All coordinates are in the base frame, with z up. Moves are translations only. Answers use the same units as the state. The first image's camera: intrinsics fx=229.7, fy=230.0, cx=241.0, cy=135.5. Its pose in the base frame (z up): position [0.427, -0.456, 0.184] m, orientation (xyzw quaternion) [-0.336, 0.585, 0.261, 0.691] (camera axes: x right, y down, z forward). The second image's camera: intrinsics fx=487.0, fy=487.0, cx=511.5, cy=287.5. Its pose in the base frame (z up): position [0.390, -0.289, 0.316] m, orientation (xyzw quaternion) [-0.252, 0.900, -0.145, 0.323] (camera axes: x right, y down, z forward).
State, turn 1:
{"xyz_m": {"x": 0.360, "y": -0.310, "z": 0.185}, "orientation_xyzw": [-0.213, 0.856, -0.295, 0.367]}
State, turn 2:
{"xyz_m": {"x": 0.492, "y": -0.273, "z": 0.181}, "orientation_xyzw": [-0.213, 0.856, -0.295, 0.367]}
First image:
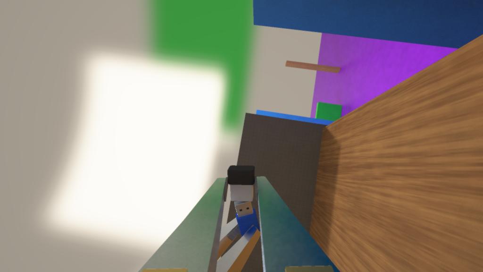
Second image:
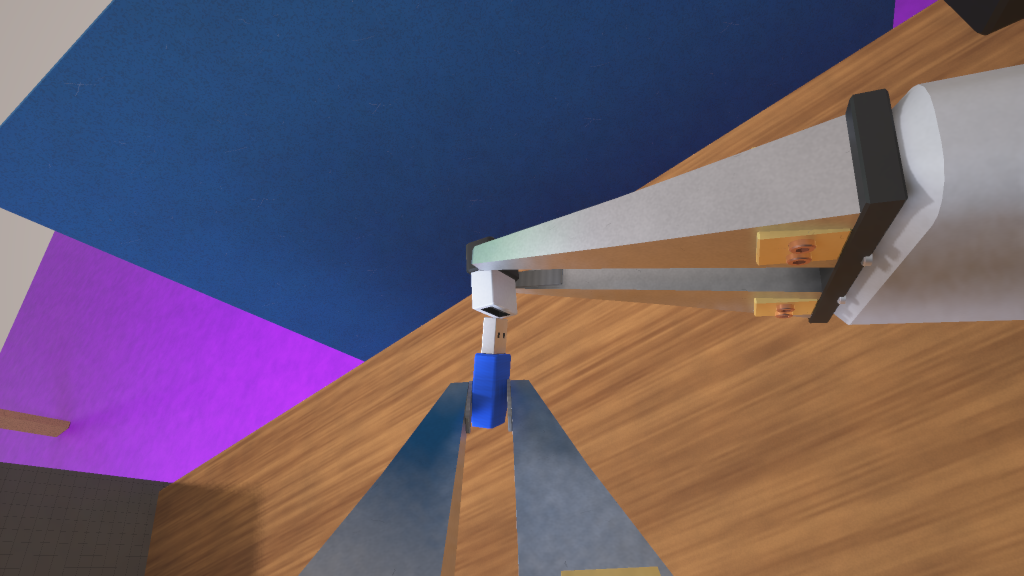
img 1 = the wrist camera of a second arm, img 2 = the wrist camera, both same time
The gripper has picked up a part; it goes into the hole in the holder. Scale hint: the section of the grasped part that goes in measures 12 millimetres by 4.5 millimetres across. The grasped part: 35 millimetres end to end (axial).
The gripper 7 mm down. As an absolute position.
{"x": 0.492, "y": -0.273, "z": 0.174}

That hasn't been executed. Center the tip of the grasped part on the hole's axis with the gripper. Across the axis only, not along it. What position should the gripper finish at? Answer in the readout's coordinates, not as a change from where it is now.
{"x": 0.492, "y": -0.273, "z": 0.181}

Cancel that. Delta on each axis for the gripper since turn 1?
{"x": 0.132, "y": 0.037, "z": -0.004}

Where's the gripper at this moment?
{"x": 0.492, "y": -0.273, "z": 0.181}
